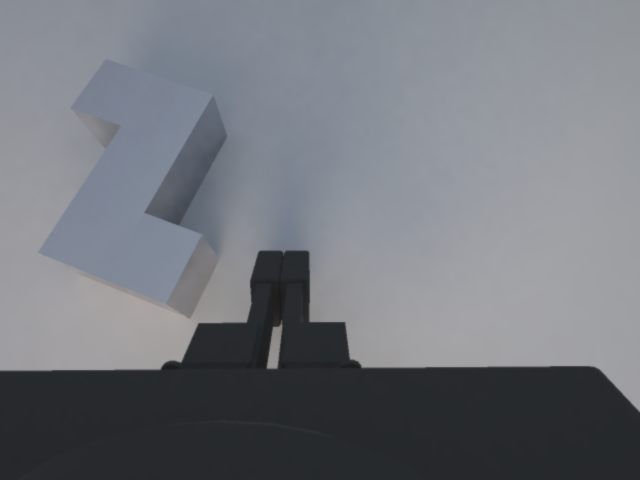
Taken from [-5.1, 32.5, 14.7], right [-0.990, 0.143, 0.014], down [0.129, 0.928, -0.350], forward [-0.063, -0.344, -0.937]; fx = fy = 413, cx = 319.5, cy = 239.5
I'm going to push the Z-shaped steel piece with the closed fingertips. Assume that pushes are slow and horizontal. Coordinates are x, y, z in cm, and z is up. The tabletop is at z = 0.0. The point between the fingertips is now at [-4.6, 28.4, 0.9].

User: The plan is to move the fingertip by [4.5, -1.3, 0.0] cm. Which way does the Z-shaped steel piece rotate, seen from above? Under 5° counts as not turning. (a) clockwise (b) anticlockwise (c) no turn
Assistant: a
